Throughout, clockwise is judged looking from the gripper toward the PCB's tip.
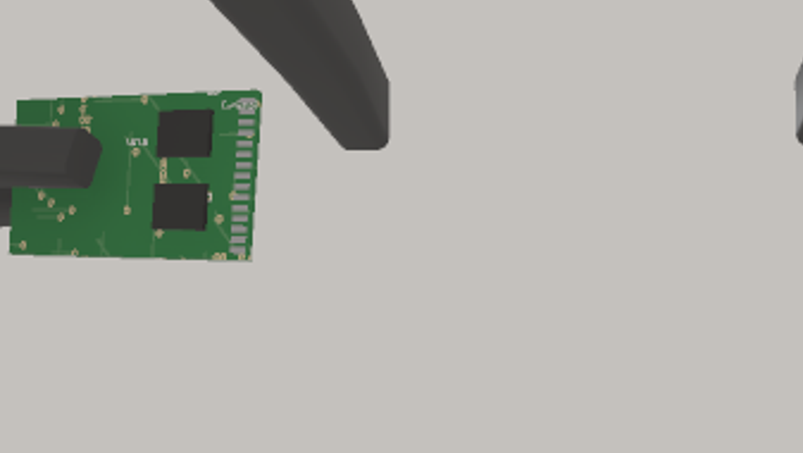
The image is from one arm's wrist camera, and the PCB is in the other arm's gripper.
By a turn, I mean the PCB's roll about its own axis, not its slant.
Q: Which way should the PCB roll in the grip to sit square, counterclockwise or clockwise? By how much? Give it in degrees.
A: Counterclockwise, 18 deg
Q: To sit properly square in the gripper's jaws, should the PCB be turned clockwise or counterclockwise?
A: Counterclockwise
